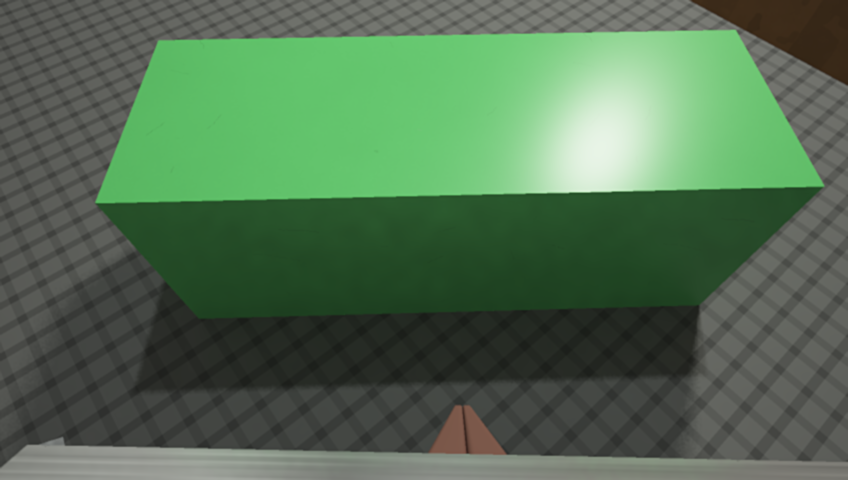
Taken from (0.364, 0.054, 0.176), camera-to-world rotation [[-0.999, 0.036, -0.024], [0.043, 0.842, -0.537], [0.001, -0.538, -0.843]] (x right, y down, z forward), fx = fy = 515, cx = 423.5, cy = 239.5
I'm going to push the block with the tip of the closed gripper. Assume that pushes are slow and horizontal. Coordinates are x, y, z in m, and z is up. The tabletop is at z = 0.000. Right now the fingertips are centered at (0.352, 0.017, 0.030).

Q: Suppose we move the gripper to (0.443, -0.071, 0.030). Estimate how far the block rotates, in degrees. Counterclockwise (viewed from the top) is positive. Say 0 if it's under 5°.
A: -19

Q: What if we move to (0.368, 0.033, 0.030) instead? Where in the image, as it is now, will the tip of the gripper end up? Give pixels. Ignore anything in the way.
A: (405, 477)

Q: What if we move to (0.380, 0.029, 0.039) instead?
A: (354, 455)
